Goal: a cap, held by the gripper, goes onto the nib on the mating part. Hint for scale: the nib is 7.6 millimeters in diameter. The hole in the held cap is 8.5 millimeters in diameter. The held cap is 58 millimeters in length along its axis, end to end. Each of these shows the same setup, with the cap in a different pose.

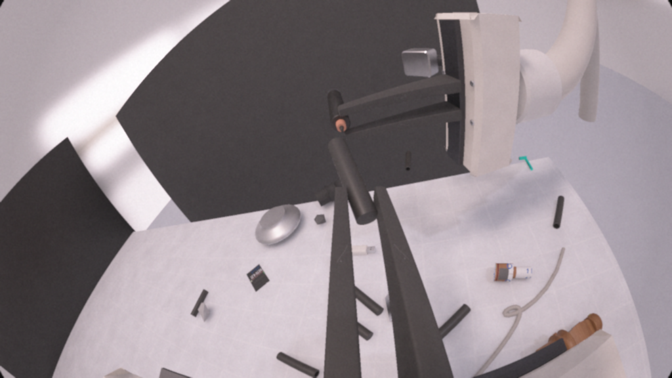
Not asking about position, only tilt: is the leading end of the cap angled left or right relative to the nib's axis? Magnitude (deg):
9 deg left
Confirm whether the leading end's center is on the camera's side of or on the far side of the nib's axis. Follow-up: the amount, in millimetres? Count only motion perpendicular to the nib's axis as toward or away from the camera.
0 mm
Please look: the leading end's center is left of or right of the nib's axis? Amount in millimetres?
6 mm left
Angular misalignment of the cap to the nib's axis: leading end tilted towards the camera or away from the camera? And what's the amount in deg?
17 deg towards
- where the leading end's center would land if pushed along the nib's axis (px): (334, 132)
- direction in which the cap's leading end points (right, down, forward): [-0.27, -0.76, 0.59]

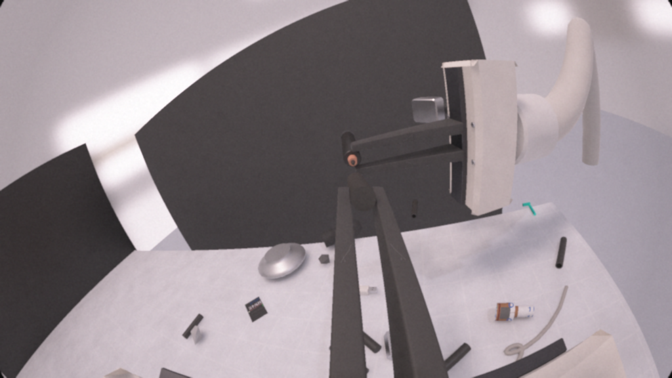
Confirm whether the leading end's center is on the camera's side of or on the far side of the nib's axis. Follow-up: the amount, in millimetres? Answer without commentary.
5 mm to the far side
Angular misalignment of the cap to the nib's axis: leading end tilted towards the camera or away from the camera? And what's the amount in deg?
14 deg away
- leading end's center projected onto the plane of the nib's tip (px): (353, 169)
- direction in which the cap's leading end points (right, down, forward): [0.02, -0.18, 0.98]

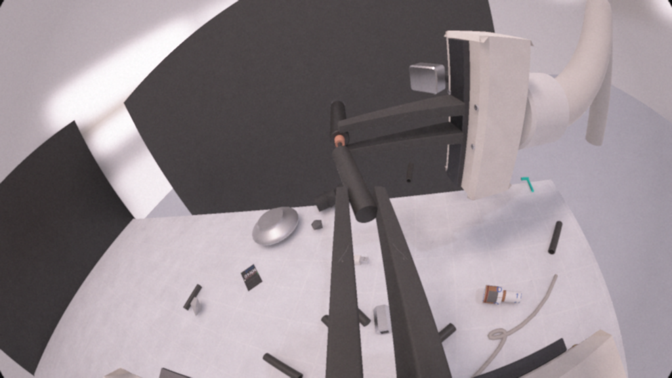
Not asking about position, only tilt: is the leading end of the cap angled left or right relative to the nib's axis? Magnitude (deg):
11 deg left
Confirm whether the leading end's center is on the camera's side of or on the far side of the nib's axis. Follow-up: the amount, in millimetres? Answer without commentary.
2 mm to the camera's side
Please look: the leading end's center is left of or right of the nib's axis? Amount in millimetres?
0 mm
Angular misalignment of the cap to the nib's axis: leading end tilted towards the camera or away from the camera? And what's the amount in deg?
4 deg towards
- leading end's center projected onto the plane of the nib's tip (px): (340, 145)
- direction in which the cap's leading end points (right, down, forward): [-0.21, -0.64, 0.74]

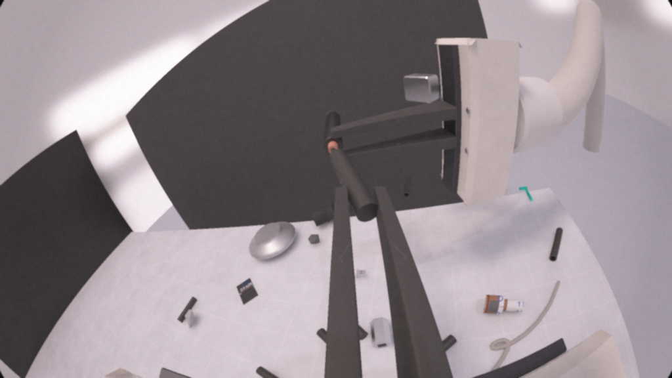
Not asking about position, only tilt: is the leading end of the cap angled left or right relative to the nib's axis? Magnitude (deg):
14 deg left
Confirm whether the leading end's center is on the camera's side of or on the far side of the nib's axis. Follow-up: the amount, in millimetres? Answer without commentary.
2 mm to the camera's side
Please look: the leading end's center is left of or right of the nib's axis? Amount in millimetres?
3 mm right
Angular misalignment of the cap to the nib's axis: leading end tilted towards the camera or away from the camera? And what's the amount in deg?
5 deg towards
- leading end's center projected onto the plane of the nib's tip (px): (337, 149)
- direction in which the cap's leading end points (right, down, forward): [-0.25, -0.58, 0.77]

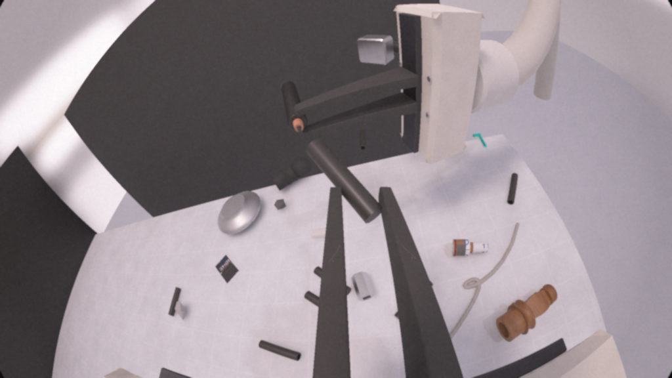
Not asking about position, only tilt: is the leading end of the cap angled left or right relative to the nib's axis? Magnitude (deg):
19 deg left
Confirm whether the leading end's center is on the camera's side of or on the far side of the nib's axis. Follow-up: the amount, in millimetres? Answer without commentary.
3 mm to the camera's side
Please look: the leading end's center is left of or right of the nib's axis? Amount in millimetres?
6 mm right
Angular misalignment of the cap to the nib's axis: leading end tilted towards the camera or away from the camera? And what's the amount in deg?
16 deg towards
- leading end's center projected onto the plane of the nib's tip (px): (307, 124)
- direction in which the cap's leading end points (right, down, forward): [-0.58, -0.70, 0.42]

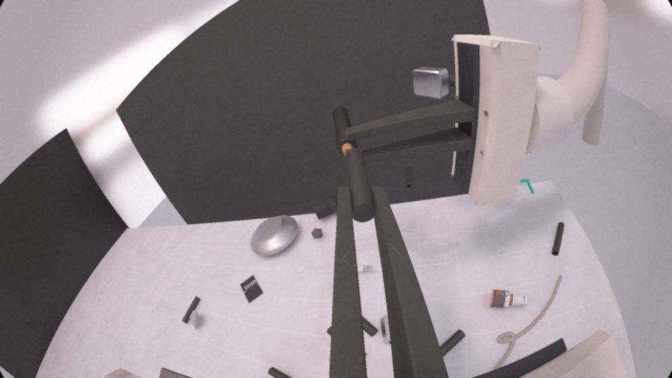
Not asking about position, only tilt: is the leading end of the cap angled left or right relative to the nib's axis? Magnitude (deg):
2 deg right
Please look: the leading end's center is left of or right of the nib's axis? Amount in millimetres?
4 mm right
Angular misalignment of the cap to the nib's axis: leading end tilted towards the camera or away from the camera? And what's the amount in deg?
1 deg towards
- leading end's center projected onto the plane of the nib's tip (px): (354, 155)
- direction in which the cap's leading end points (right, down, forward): [-0.01, -0.60, 0.80]

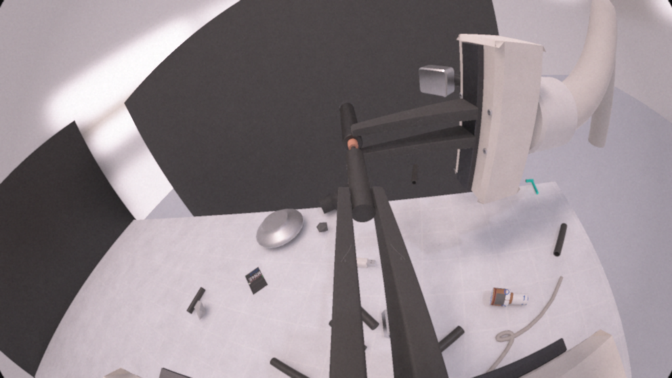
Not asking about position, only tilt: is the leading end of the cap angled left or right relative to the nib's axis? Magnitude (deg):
0 deg
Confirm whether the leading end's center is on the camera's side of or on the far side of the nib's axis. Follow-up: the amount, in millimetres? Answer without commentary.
0 mm
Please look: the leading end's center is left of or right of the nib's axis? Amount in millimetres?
0 mm
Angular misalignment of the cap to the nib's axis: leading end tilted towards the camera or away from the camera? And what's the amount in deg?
0 deg
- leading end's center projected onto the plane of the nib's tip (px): (354, 151)
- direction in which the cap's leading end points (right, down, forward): [-0.01, -0.60, 0.80]

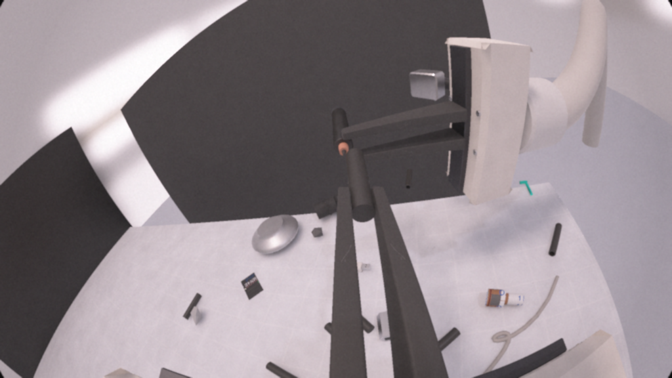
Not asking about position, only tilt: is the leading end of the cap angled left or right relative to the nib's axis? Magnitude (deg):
1 deg right
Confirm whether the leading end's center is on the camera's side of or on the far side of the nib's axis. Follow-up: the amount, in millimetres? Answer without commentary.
2 mm to the camera's side
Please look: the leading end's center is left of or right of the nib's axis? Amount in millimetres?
7 mm right
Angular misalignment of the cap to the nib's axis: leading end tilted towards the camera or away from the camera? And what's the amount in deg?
1 deg towards
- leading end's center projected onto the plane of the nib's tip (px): (353, 150)
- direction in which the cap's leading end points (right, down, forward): [-0.01, -0.60, 0.80]
